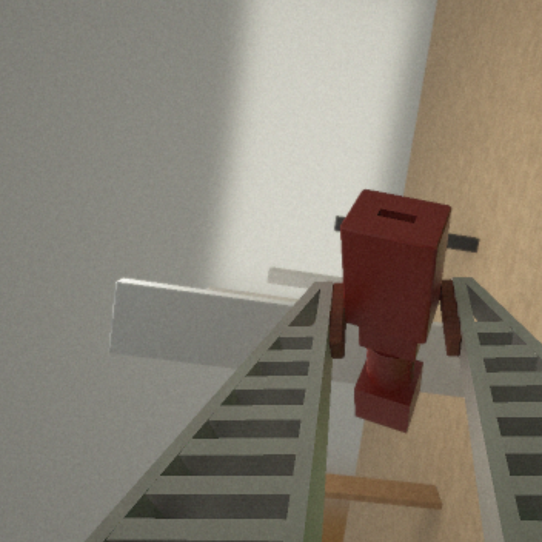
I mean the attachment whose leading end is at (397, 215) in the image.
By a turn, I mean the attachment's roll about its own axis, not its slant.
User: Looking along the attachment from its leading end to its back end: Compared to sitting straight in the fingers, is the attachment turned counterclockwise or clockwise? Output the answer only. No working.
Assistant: clockwise
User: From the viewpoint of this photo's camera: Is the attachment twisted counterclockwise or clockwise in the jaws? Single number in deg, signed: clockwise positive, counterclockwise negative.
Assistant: 19
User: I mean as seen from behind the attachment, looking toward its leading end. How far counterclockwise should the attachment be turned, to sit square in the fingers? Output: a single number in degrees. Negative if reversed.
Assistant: -19
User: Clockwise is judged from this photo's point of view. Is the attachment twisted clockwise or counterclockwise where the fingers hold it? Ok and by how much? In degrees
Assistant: clockwise, 19 deg
